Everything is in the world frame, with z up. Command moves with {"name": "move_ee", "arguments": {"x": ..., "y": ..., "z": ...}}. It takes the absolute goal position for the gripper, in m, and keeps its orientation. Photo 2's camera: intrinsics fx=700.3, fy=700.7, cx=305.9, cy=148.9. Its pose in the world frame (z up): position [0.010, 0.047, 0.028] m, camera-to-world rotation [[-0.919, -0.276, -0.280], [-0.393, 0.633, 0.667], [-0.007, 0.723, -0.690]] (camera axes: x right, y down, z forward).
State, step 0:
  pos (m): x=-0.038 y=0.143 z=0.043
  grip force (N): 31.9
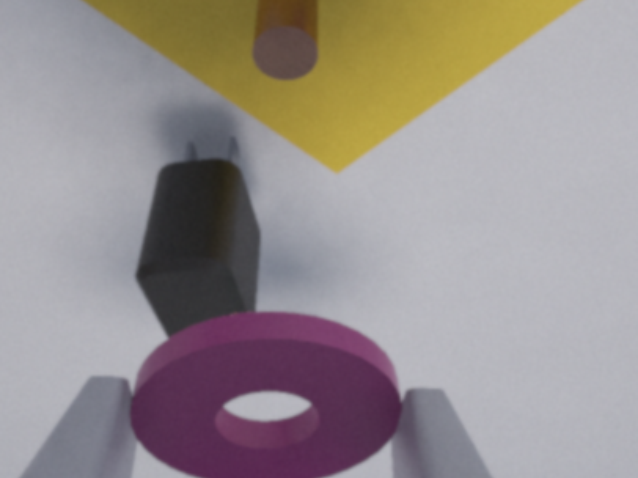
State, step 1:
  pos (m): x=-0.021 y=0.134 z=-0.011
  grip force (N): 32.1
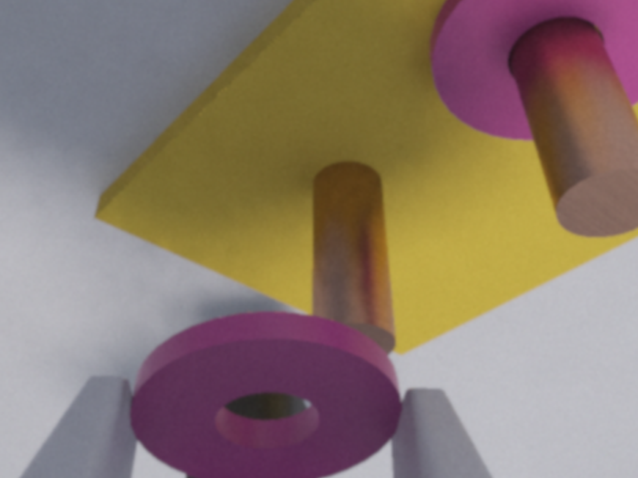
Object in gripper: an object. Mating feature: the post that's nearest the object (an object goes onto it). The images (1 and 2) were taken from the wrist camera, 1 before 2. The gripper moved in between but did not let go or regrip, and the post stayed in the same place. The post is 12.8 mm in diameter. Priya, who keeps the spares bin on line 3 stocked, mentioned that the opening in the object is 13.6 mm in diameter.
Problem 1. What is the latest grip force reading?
32.1 N
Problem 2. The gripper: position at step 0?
x=-0.038 y=0.143 z=0.043
